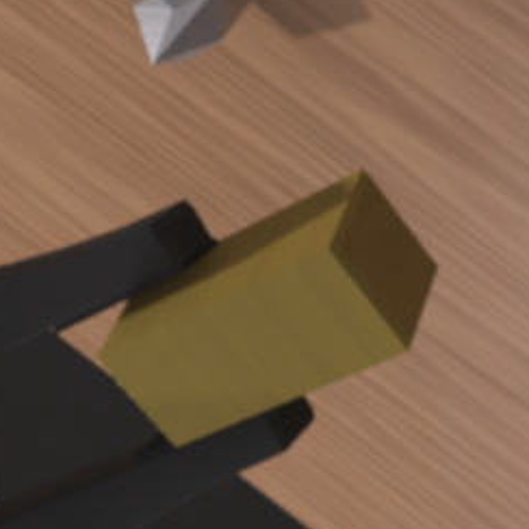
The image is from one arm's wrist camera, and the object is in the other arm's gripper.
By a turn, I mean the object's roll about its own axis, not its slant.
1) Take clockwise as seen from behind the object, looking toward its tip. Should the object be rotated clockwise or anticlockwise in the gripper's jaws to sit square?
Anticlockwise

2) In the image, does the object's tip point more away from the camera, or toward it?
Toward
